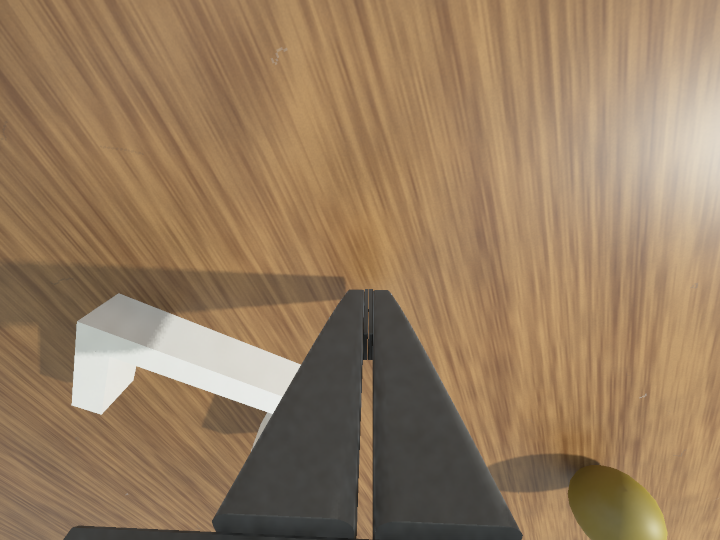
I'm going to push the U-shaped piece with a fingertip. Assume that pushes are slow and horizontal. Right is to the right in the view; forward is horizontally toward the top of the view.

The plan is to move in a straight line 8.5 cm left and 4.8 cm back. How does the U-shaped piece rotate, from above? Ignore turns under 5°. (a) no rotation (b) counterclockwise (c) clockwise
a
